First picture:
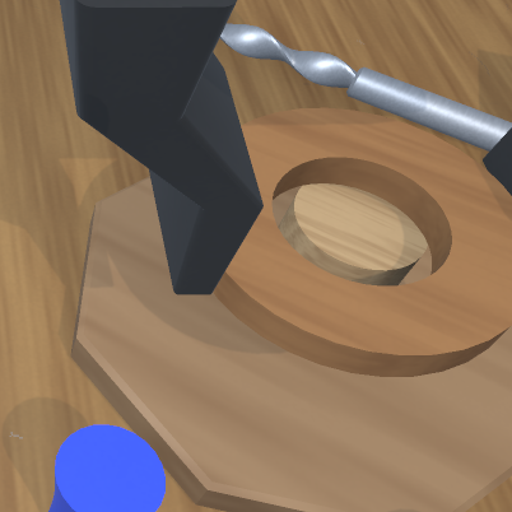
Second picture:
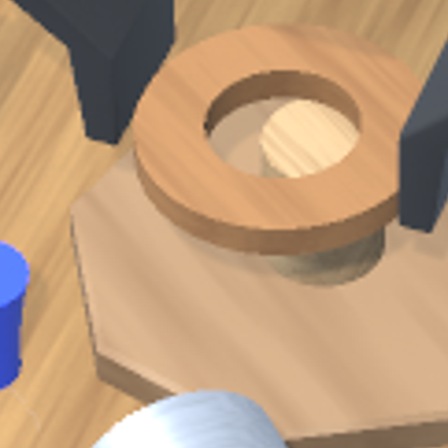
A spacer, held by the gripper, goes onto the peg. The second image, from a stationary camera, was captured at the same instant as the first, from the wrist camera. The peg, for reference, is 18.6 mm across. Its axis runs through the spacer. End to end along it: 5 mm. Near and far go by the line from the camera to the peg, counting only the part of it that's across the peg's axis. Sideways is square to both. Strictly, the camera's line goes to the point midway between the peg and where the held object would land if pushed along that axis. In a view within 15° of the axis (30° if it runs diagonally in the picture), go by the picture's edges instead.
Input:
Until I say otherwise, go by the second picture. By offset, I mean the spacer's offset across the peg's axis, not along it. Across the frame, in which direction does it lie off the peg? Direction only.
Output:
left
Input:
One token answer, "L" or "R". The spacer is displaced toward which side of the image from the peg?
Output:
L
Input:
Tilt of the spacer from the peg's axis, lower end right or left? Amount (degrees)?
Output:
1.9° right
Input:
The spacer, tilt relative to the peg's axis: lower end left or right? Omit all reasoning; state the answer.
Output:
right
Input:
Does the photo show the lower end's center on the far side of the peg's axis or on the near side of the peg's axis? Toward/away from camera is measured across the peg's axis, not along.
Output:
near side
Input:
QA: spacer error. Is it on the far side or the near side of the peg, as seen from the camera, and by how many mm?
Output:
Near side, 3 mm
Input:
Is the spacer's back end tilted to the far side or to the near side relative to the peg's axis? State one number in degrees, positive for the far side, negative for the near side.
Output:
0.6
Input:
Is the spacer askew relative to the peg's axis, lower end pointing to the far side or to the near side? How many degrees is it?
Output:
0.6° to the near side
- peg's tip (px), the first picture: (360, 219)
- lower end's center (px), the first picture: (344, 243)
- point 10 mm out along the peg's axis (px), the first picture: (393, 170)
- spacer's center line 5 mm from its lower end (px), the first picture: (358, 220)
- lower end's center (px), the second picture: (283, 151)
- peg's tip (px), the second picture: (325, 140)
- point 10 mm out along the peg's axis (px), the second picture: (326, 90)
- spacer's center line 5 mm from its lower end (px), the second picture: (283, 125)
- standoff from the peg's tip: 1 mm
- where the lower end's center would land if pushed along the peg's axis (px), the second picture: (283, 155)
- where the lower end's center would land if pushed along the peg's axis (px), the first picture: (341, 247)
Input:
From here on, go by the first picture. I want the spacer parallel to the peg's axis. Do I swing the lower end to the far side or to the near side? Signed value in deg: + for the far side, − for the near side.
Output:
-1.4
